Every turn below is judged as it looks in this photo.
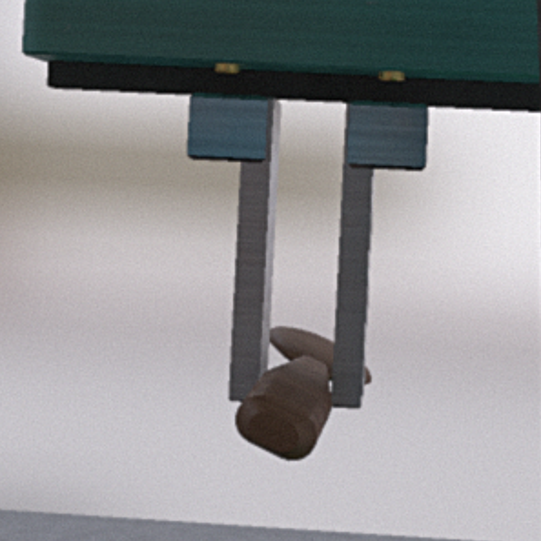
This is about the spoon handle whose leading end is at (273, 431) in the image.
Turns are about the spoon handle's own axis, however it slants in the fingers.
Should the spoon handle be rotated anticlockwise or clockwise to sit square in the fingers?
Anticlockwise
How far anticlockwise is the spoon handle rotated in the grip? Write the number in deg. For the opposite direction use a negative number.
-23
